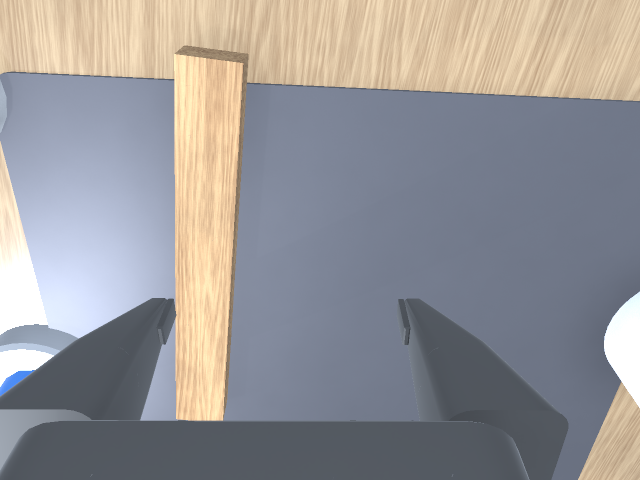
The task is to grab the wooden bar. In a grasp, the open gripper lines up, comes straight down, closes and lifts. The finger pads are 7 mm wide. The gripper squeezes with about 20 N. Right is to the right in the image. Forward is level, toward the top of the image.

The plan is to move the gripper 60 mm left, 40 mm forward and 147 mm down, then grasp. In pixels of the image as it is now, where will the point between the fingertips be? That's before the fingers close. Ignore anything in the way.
[182, 71]

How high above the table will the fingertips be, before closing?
10 mm

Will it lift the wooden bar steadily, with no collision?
Yes.

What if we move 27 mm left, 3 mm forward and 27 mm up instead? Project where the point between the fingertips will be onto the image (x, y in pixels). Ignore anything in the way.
[180, 357]

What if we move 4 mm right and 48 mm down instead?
[302, 233]

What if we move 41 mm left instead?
[157, 306]

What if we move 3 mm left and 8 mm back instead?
[276, 326]
